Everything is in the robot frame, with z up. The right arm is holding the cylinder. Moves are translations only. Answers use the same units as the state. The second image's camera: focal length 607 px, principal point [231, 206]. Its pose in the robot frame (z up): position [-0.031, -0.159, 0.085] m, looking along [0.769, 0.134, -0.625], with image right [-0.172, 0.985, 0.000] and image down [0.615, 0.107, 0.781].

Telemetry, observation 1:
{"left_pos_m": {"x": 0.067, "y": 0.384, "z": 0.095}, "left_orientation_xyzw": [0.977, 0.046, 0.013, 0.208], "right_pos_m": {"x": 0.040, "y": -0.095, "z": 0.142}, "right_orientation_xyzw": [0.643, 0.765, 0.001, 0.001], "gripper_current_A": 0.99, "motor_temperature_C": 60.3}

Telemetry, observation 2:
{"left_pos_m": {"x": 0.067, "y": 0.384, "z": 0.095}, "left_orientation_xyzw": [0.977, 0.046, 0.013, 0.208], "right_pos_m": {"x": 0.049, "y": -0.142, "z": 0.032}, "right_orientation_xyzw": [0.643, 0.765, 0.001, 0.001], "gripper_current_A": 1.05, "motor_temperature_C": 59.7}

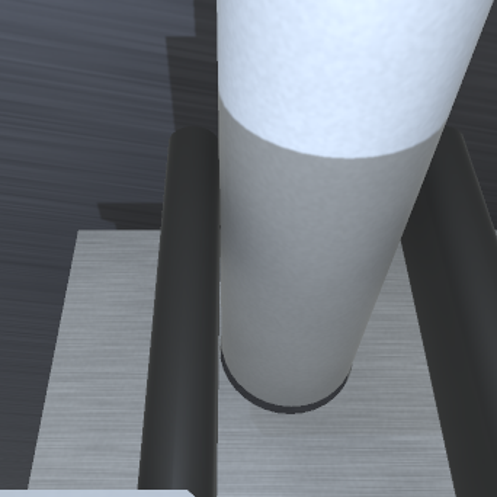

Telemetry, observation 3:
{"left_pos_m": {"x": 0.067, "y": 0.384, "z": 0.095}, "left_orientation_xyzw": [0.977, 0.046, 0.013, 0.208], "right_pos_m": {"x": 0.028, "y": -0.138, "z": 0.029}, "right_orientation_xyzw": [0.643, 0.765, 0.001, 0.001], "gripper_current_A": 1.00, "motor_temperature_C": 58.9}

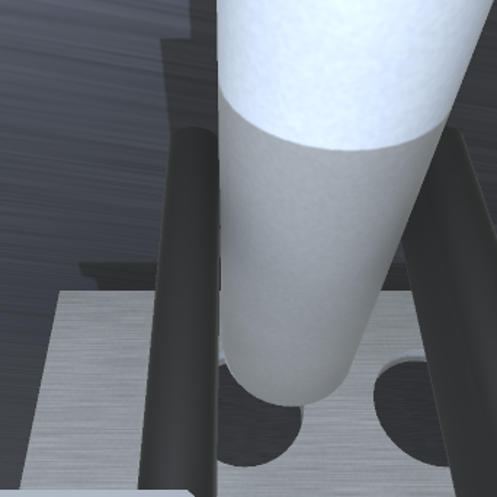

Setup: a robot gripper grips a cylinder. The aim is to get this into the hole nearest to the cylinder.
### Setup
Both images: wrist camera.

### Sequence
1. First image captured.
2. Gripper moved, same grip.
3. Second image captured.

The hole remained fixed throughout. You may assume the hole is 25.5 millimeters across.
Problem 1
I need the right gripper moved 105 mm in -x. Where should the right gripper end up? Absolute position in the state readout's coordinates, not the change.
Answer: {"x": -0.077, "y": -0.138, "z": 0.029}
